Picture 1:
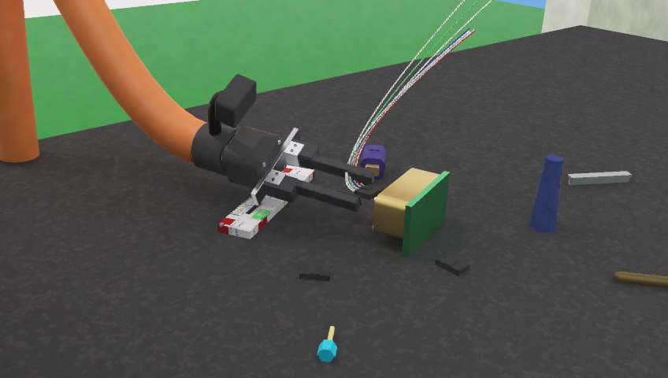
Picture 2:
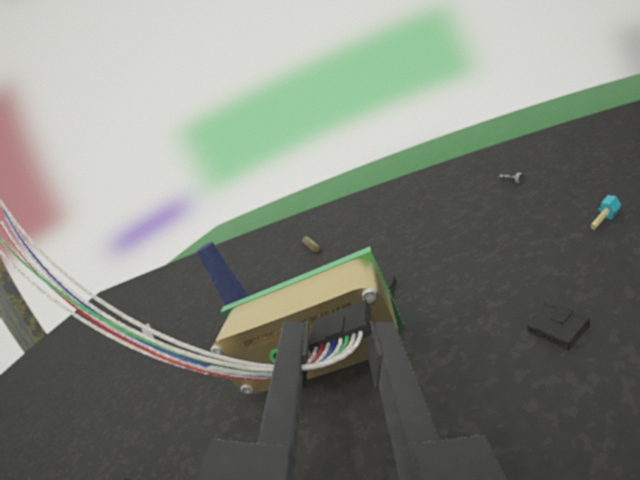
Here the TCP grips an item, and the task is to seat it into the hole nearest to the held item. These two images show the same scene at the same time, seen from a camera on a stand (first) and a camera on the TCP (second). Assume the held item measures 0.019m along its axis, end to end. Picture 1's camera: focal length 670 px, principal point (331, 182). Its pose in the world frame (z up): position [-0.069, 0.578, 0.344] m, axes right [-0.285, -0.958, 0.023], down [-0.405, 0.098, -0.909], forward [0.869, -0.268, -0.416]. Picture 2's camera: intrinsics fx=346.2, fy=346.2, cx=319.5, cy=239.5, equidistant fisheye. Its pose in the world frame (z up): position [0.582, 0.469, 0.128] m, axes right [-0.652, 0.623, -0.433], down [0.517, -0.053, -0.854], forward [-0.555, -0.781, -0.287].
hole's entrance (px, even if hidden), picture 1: (386, 194)
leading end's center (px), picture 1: (377, 193)
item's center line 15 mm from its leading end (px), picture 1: (364, 190)
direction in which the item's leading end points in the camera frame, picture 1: [0.80, 0.24, -0.56]
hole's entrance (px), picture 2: (326, 317)
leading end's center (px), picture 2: (342, 314)
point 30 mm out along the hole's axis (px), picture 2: (324, 356)
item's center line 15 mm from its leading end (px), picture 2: (338, 335)
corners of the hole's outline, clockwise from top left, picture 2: (298, 321), (350, 302), (355, 311), (304, 330)
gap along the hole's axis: 6.9 mm
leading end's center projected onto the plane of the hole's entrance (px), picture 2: (342, 306)
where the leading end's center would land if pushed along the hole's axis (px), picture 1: (383, 195)

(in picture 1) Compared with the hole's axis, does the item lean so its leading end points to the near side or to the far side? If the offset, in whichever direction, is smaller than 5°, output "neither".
near side

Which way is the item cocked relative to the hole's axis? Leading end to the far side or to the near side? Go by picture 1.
near side

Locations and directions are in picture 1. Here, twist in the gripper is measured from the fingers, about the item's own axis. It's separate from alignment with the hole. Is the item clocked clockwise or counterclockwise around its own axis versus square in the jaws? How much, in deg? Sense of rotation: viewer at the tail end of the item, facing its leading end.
counterclockwise, 31.6°

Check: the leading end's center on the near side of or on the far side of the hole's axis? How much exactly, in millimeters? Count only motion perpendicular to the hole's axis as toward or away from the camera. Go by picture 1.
near side, 9.3 mm

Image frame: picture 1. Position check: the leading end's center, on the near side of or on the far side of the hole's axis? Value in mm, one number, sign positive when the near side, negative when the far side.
9.3

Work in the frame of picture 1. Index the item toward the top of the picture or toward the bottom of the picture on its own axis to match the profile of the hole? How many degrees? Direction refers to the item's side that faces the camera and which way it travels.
down, 4.5°

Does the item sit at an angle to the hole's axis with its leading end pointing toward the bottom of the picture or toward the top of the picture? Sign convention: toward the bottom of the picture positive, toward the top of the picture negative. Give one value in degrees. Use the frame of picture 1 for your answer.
1.2

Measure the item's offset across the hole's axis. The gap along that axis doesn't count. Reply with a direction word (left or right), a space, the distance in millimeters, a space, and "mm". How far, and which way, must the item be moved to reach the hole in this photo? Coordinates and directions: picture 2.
left 7.1 mm
